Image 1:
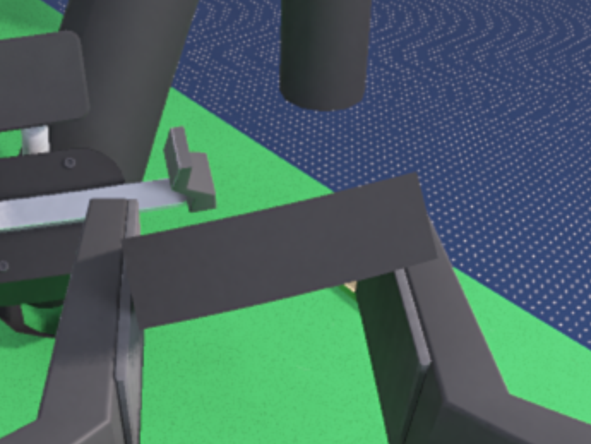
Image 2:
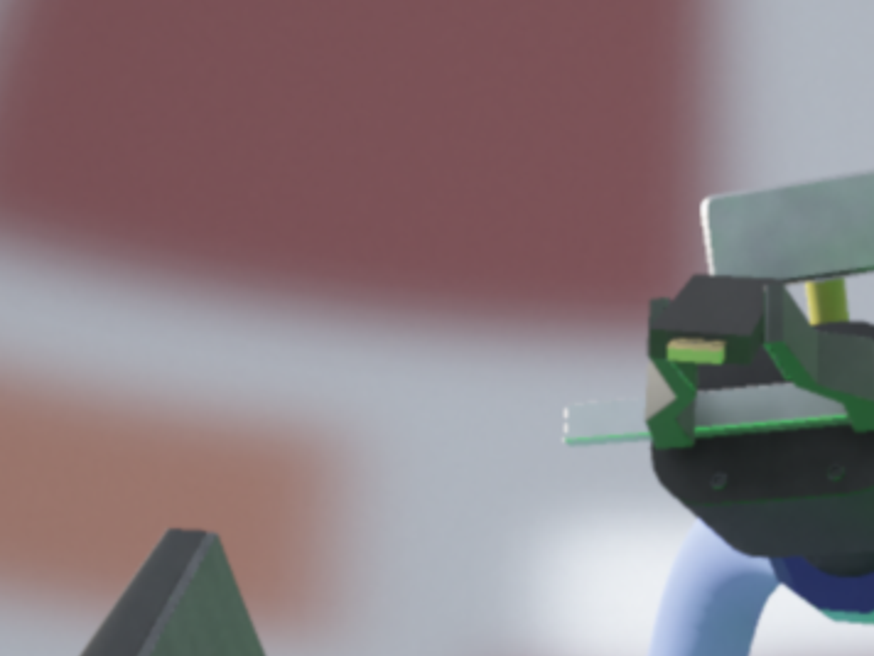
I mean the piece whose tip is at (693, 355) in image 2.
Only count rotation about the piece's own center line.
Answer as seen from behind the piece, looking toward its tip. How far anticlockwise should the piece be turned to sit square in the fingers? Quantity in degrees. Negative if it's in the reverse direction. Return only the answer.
-11

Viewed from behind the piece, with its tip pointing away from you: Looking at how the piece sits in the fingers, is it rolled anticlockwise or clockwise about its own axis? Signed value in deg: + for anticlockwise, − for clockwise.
11

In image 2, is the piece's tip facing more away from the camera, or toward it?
toward

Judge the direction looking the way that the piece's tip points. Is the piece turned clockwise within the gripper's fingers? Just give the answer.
no

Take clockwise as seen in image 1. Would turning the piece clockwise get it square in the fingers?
yes
